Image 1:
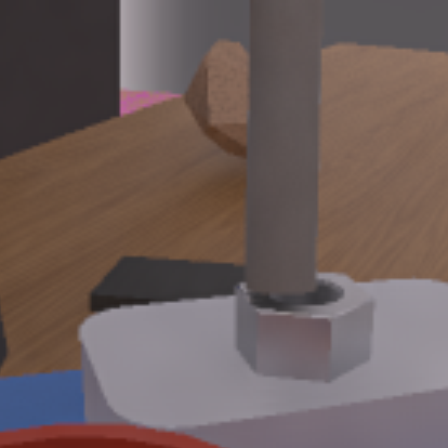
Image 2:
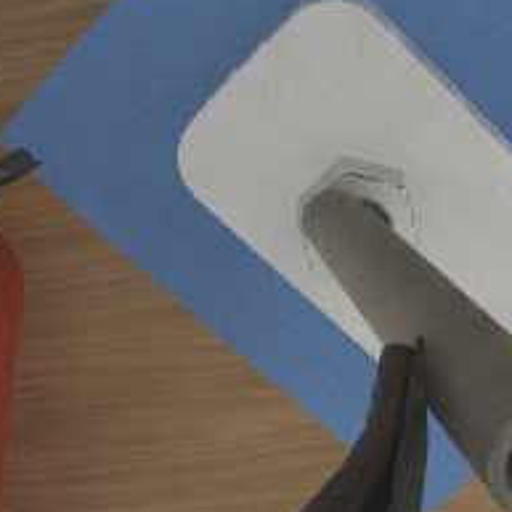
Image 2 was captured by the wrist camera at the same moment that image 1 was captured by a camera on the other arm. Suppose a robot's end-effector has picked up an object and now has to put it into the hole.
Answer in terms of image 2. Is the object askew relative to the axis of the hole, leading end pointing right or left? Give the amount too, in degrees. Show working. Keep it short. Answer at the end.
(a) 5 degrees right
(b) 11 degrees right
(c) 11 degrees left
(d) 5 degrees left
Leading end at (333, 220)
50 mm back along its center line: (388, 281)
If it were straight, that would be at (327, 316)
The difference has a component of 60.4 px right
At about 6.43 px/mm, that's 60.4 / 6.43 = 9.4 mm
Its tail end leans asin(9.4 / 50) = 11° that way, so its leading end points left
Answer: c

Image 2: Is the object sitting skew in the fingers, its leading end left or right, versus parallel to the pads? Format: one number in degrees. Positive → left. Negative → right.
19

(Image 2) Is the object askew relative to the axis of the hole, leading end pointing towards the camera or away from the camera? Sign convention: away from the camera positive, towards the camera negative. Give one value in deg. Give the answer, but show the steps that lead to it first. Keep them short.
Leading end at (333, 220)
50 mm back along its center line: (388, 281)
If it were straight, that would be at (327, 316)
The difference has a component of 33.0 px towards the camera
At about 5.99 px/mm, that's 33.0 / 5.99 = 5.5 mm
Its tail end leans asin(5.5 / 50) = 6° that way, so its leading end points away from the camera
Answer: 6

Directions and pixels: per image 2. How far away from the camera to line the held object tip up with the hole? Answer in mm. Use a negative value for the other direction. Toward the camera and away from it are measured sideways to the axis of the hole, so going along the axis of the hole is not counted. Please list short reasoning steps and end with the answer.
Image 2: leading end at (333, 220), hole at (357, 231)
Image 1: leading end at (280, 288), hole at (304, 290)
Let g be the gap along the axis, d the offset away from image 2's camera, and s the offset to the right in image 2
s ≈ -5.0 mm
In image 2 it looks -2.2 mm out along the axis: 0.31 g + 0.95 d + 0.04 s = -2.2
In image 1 it looks 0.2 mm out along the axis: 0.93 g - 0.15 d + 0.33 s = 0.2
Solving: g = 1.6 mm, d = -2.6 mm
Answer: 2.6

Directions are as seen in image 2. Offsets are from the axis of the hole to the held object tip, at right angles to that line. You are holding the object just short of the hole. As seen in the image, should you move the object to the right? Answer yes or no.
Yes

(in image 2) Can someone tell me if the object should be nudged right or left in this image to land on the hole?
It should be nudged right.
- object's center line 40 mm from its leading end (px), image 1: (285, 67)
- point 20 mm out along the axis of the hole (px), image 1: (309, 186)
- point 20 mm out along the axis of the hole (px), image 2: (358, 264)
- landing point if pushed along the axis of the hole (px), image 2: (333, 218)
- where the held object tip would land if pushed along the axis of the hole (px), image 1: (279, 296)
